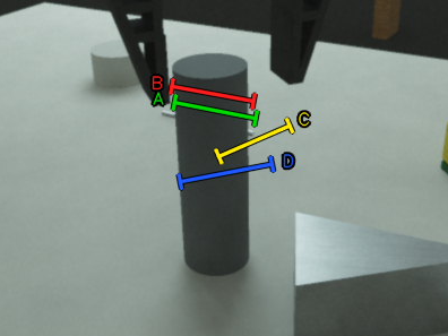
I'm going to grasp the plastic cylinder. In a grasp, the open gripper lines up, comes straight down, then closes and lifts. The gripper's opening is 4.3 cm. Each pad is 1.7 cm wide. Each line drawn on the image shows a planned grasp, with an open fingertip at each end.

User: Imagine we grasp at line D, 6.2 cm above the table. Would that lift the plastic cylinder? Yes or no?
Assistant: No
